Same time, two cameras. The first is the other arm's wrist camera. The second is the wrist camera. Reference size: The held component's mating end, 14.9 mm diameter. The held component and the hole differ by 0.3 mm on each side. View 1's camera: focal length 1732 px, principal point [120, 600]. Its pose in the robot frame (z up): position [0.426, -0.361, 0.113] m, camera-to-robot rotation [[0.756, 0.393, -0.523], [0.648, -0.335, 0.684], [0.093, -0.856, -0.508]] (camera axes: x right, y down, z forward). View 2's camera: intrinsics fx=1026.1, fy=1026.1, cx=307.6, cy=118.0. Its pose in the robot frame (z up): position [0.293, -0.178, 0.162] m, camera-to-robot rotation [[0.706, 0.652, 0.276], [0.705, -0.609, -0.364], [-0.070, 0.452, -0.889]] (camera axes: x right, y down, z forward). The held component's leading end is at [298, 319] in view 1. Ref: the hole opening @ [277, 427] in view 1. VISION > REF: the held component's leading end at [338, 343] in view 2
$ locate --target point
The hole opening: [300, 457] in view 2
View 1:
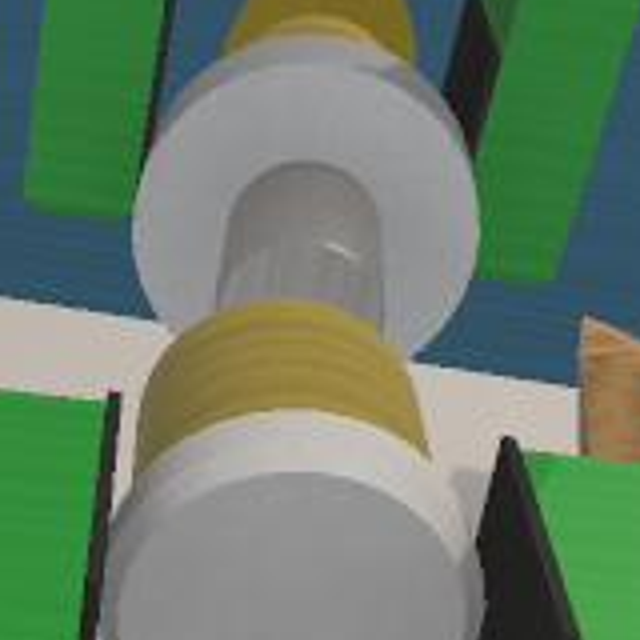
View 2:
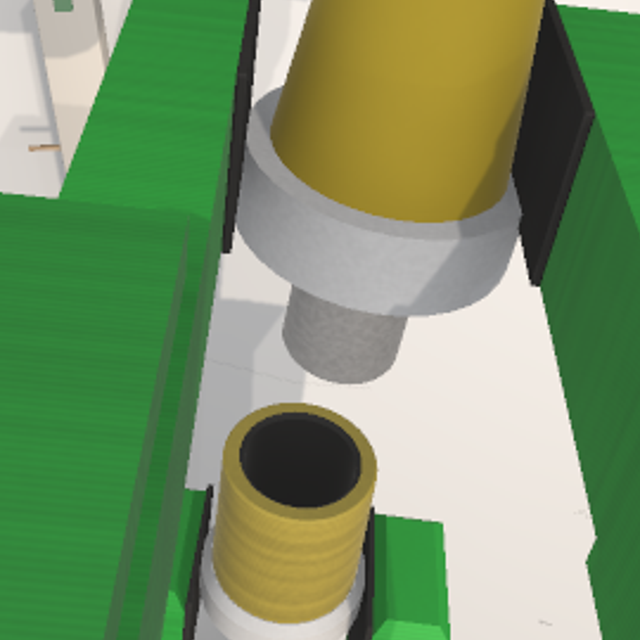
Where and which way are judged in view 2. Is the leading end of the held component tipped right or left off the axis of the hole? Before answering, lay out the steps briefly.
Leading end at [338, 343]
30 mm back along its center line: [390, 146]
If it were straight, that would be at [373, 141]
The difference has a component of 17.1 px right
At about 8.89 px/mm, that's 17.1 / 8.89 = 1.9 mm
Its rear end leans asin(1.9 / 30) = 4° that way, so its leading end points left
Answer: Left
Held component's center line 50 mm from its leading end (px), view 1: [309, 136]
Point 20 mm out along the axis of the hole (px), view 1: [270, 322]
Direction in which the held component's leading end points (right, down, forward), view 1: [-0.11, 0.54, -0.84]
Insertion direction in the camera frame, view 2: [-0.12, 0.87, 0.49]
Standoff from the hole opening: 21.2 mm
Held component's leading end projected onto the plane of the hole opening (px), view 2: [318, 460]
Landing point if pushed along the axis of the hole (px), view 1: [309, 429]
